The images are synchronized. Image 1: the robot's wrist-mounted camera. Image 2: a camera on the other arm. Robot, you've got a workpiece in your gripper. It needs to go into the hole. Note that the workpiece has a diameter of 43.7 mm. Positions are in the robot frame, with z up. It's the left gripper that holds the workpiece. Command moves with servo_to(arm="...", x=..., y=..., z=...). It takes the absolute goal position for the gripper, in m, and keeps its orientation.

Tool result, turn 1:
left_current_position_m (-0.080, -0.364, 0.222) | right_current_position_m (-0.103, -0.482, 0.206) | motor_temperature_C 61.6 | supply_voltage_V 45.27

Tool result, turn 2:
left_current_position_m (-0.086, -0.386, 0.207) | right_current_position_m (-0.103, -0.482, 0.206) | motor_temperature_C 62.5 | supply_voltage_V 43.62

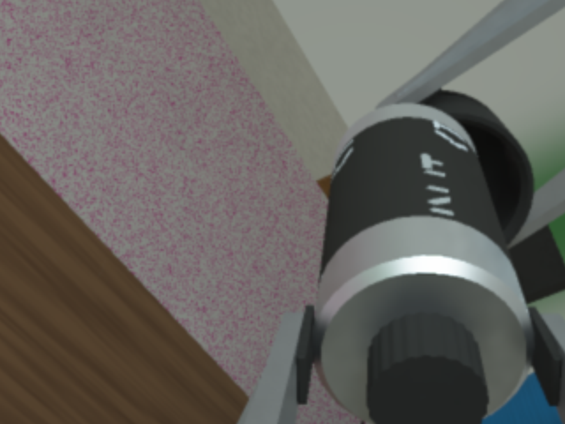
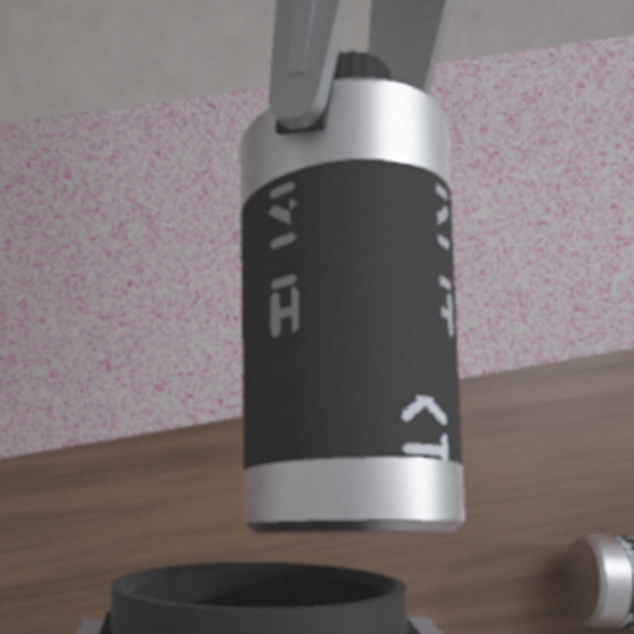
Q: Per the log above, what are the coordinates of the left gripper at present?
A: (-0.086, -0.386, 0.207)
